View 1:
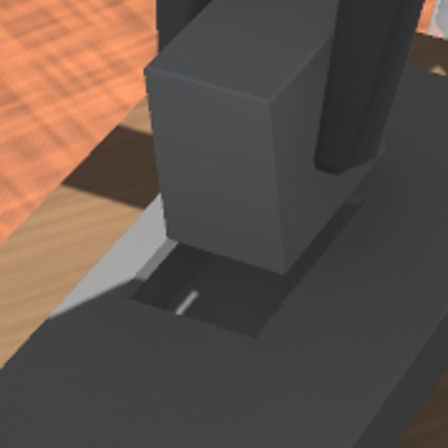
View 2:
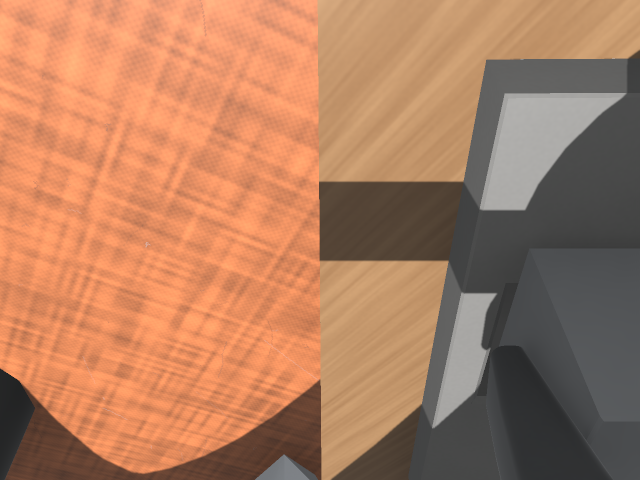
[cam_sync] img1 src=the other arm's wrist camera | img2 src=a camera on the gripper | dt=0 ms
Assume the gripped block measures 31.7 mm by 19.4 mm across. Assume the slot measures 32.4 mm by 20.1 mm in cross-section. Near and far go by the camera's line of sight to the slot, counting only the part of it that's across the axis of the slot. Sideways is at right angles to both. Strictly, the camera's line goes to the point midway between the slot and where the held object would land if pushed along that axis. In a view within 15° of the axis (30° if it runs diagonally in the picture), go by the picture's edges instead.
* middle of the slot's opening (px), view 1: (246, 245)
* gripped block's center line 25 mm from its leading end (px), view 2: (621, 450)
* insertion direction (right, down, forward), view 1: [0.01, 0.69, 0.72]
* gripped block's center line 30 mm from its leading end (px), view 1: (263, 23)
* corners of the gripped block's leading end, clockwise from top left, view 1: (274, 124), (380, 155), (283, 274), (171, 239)
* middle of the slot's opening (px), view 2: (547, 349)
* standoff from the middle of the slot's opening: 1.3 mm
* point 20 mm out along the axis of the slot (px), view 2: (585, 449)
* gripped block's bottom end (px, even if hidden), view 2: (563, 316)
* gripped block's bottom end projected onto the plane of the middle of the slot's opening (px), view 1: (279, 203)
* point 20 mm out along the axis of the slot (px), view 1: (234, 133)

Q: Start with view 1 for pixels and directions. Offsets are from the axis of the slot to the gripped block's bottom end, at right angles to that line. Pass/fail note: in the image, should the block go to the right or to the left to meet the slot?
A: To the left

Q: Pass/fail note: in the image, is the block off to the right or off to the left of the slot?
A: Off to the right
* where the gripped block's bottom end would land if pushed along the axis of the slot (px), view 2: (561, 310)

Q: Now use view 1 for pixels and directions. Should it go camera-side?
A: Yes.

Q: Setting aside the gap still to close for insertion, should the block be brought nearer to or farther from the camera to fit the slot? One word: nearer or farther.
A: nearer
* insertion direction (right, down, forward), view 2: [0.00, -0.65, 0.76]
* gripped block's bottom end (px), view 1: (278, 196)

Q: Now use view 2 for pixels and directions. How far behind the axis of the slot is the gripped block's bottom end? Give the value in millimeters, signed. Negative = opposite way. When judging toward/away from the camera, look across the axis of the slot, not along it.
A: -9.5
